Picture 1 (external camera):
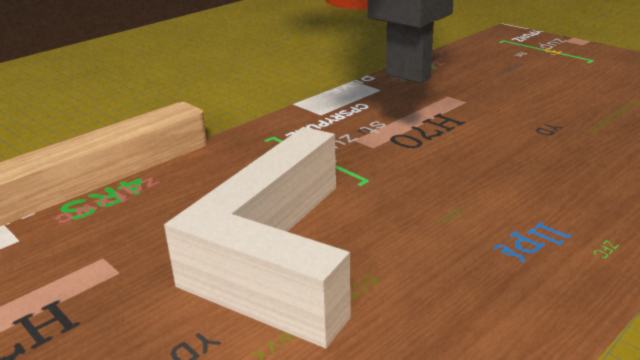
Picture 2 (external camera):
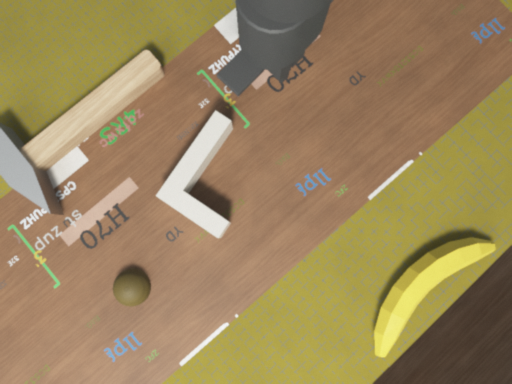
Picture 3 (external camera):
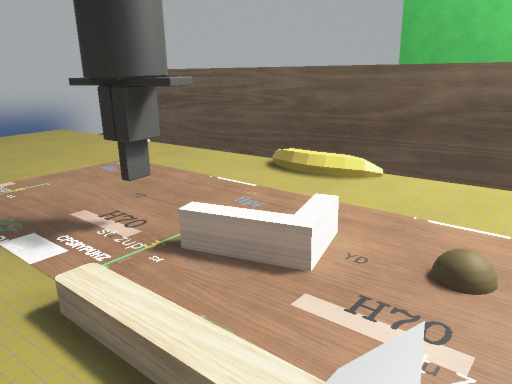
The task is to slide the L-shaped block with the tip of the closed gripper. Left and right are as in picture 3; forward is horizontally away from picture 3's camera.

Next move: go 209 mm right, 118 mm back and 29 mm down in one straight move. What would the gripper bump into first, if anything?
The L-shaped block
